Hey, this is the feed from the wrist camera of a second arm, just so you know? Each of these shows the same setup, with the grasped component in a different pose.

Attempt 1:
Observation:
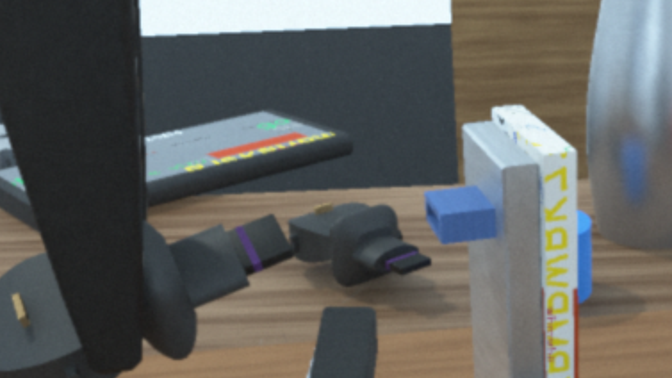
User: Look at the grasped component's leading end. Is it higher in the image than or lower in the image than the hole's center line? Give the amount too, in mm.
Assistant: 0.2 mm higher

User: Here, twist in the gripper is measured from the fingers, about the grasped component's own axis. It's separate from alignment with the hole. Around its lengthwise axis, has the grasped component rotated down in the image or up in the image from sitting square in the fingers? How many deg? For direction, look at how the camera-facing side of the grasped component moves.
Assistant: 24° down

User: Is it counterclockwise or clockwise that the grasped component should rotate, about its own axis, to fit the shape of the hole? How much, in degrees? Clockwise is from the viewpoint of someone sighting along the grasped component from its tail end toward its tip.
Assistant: 23° counterclockwise

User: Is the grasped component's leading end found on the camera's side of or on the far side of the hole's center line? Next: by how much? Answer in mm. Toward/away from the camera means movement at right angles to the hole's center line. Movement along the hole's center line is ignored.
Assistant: 0.1 mm to the camera's side

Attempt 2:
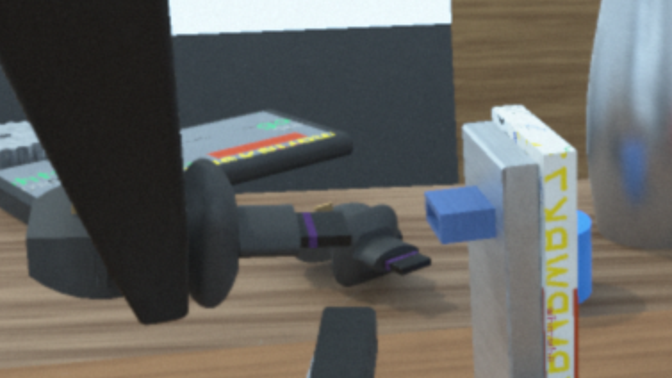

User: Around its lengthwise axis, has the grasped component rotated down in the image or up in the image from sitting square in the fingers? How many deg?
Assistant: 19° up

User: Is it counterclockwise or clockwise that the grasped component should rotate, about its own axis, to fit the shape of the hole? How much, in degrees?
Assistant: 5° counterclockwise

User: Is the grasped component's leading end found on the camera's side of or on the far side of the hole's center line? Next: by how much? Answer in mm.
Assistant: 5.3 mm to the camera's side

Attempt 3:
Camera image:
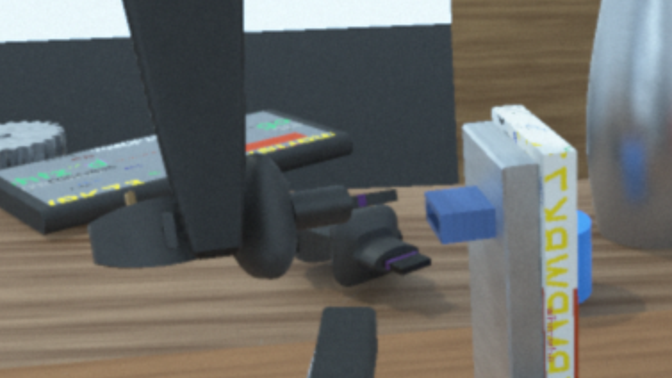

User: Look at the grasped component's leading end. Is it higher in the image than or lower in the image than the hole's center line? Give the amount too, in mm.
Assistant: 5.0 mm higher

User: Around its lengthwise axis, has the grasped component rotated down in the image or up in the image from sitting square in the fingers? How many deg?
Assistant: 0°

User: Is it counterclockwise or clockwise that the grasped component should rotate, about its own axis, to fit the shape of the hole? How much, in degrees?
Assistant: 20° clockwise

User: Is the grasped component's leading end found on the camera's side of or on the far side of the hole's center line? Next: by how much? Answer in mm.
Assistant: 0.2 mm to the far side

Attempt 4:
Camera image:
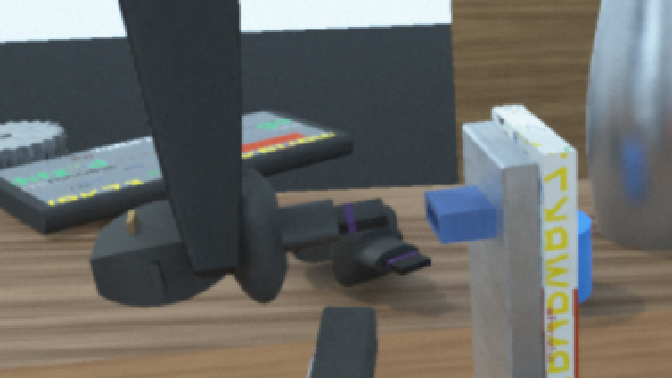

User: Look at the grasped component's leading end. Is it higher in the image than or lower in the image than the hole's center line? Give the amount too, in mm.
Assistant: 2.3 mm higher

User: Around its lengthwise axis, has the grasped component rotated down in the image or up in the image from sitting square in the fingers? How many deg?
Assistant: 18° down

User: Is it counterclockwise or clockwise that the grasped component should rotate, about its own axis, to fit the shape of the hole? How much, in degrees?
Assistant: 0°

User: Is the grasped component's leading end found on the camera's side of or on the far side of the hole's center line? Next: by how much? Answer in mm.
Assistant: 4.4 mm to the far side

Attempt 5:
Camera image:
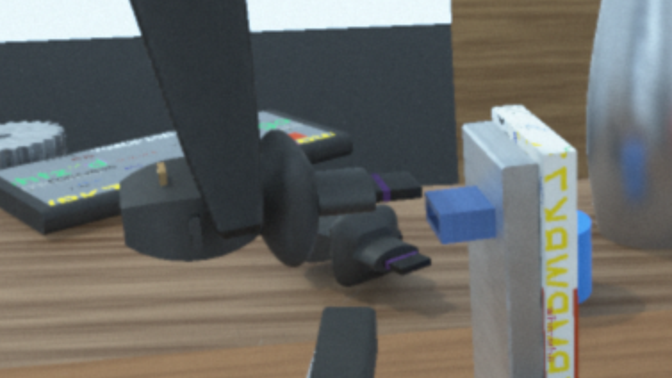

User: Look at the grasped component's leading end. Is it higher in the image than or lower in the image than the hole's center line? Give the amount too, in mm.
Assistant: 6.8 mm higher

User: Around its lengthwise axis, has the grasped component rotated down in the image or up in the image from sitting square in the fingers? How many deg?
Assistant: 18° down

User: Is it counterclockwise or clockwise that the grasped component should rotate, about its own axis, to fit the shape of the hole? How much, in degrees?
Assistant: 0°

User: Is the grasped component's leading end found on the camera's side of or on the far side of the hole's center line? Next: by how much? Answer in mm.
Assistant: 2.6 mm to the far side

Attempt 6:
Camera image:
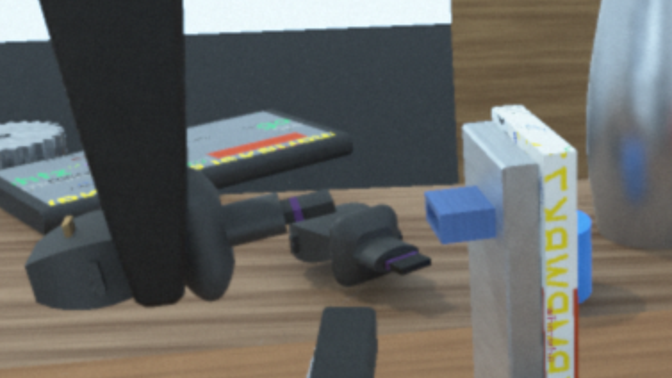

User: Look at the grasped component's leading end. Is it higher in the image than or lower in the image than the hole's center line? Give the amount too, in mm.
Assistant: 5.6 mm higher

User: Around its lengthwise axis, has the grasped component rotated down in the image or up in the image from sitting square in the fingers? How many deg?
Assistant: 5° up

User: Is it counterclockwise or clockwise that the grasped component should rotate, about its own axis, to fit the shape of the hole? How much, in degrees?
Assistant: 5° clockwise

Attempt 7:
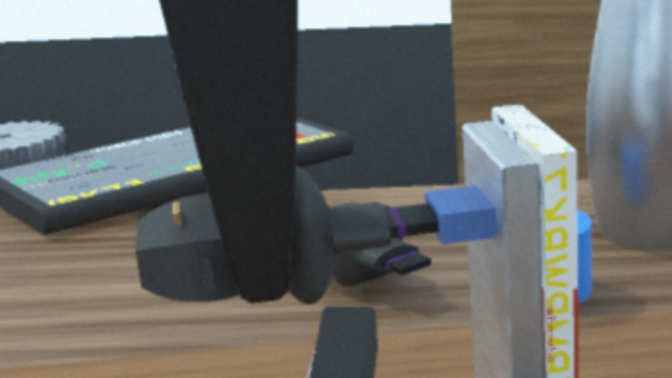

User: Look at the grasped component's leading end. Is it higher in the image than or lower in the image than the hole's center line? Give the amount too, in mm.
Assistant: 0.0 mm

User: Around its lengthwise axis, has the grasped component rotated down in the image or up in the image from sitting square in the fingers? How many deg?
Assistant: 0°

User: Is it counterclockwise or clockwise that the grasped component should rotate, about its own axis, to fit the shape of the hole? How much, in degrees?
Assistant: 0°

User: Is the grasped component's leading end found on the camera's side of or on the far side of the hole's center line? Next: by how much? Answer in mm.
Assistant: 0.0 mm
